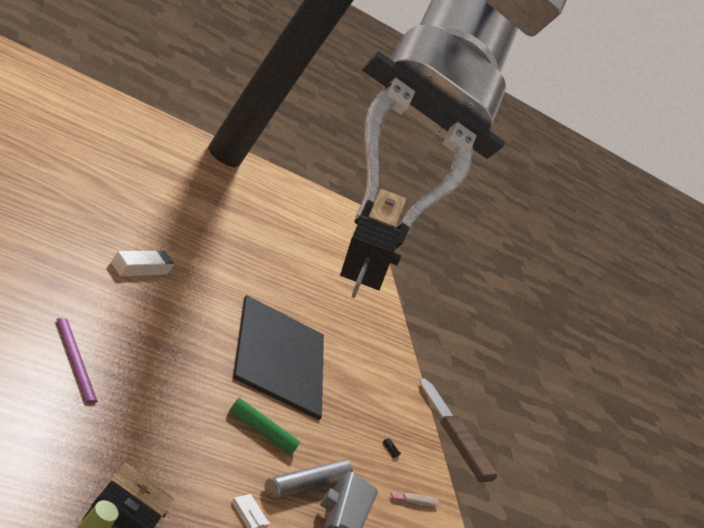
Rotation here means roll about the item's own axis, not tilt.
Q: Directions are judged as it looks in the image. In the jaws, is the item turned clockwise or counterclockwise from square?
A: counterclockwise
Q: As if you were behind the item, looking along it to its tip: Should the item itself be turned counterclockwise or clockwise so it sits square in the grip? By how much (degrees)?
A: counterclockwise, 20.2 degrees
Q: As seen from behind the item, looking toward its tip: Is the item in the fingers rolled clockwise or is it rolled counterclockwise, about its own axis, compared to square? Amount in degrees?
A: clockwise, 20.2 degrees
